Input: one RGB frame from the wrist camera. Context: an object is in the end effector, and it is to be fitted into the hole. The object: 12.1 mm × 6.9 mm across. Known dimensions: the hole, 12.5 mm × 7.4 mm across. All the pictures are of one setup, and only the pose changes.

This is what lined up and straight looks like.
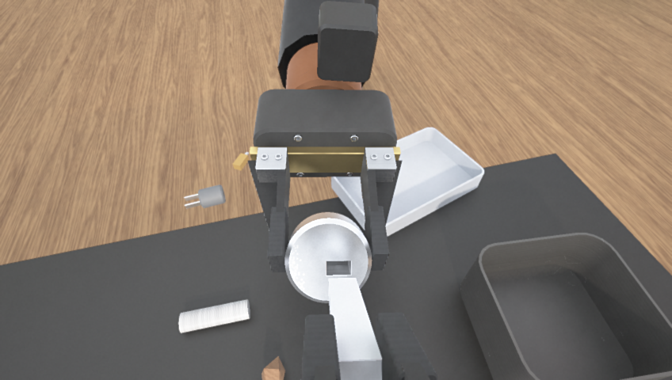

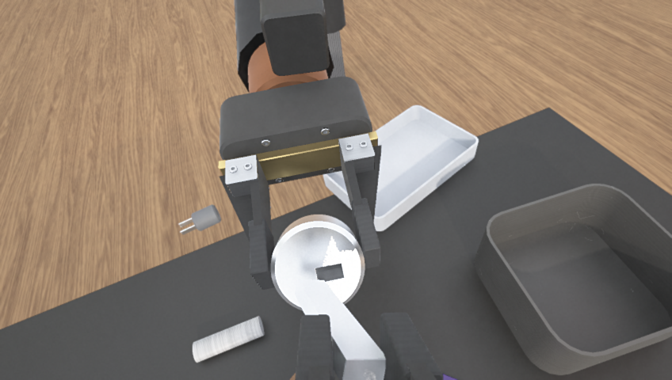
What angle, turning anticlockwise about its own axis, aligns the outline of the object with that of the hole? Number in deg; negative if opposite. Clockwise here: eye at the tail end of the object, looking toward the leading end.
21
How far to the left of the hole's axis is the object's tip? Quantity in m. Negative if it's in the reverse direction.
0.0094
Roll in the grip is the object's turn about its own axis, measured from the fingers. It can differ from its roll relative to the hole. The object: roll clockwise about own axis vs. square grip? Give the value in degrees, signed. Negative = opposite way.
10
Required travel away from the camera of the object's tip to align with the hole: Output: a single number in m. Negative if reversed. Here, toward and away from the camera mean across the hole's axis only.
-0.0016
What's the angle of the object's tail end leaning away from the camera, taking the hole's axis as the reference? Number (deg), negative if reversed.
1
